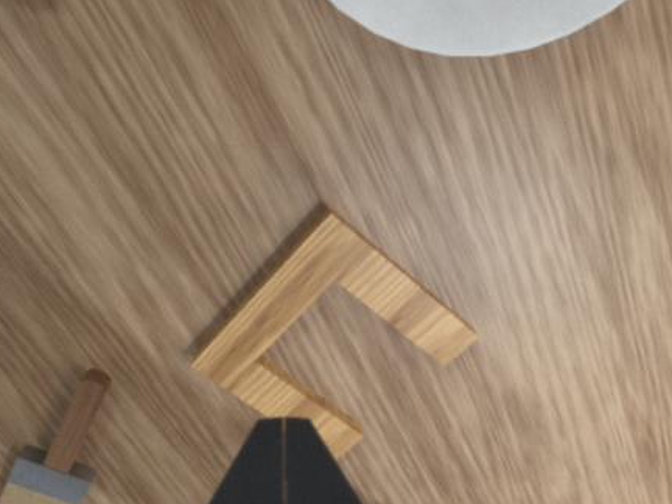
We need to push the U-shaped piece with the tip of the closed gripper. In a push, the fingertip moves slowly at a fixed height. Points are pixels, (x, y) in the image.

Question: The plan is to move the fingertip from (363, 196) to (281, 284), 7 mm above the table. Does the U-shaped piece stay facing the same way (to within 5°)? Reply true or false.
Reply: false
